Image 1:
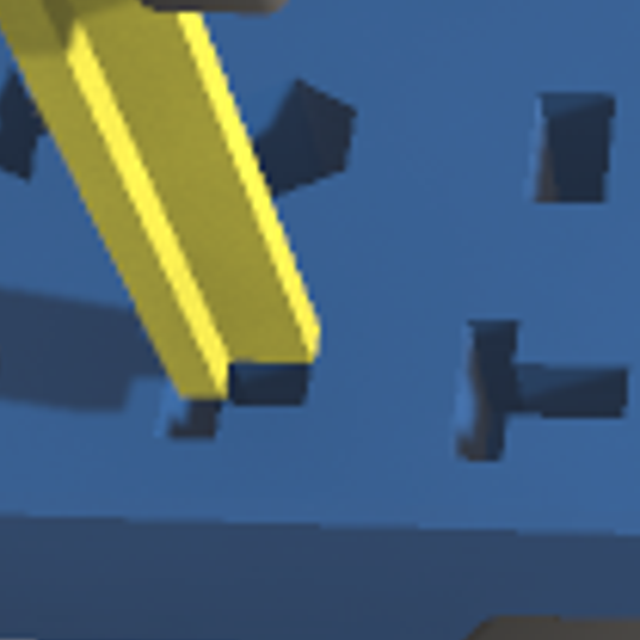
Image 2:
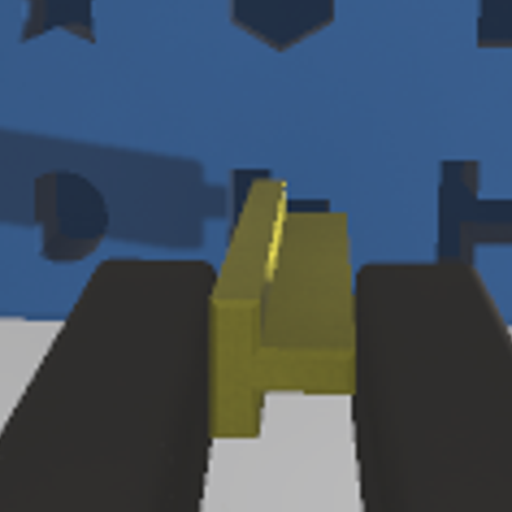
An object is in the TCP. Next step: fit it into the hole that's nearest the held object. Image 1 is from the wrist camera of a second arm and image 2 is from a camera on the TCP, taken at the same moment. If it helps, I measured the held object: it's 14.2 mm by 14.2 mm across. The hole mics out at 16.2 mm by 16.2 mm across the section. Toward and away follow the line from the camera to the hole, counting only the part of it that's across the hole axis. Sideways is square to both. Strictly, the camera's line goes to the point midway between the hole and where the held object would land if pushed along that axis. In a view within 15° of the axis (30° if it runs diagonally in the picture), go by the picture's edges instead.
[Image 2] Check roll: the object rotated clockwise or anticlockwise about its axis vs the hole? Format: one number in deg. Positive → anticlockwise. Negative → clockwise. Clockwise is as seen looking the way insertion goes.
0
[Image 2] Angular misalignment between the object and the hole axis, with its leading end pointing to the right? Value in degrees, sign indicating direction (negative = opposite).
1
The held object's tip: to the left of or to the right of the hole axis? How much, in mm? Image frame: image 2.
3.3 mm right
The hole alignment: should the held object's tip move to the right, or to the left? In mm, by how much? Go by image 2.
3.3 mm left
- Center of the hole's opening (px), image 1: (237, 380)
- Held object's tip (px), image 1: (254, 348)
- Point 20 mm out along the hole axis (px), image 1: (194, 274)
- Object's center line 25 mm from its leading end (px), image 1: (194, 207)
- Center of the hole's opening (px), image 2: (278, 219)
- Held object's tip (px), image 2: (299, 226)
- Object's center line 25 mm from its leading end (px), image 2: (295, 259)
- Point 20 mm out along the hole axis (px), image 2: (276, 244)
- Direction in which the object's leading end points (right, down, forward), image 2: [0.09, -0.22, 0.97]
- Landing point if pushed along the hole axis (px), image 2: (299, 218)
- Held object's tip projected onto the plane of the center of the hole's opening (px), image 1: (267, 380)
